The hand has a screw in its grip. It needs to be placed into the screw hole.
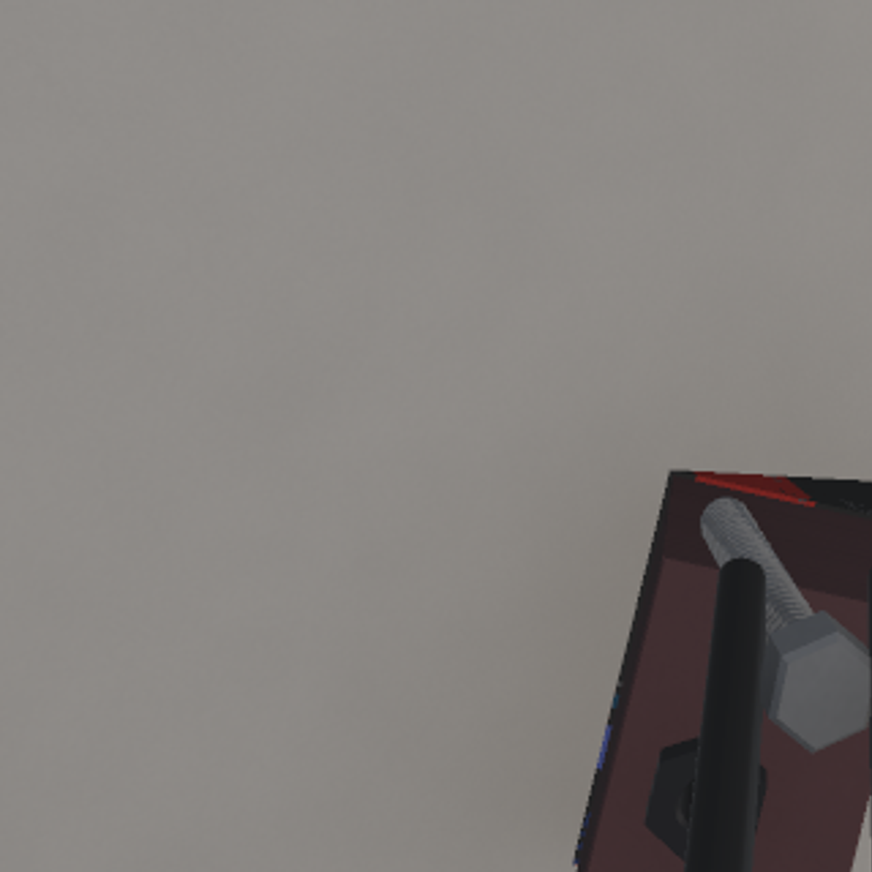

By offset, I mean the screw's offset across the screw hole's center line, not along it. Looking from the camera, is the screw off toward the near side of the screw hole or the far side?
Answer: Near side

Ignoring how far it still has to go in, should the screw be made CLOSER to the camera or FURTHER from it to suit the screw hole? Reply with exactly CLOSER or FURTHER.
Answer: FURTHER

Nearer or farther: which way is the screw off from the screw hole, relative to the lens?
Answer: Nearer

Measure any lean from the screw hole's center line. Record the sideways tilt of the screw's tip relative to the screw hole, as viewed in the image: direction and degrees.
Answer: Left, 12°

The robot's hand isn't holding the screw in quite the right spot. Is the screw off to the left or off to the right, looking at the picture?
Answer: It's off to the right.

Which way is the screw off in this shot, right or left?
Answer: It's off to the right.

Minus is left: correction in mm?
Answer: -0.8 mm
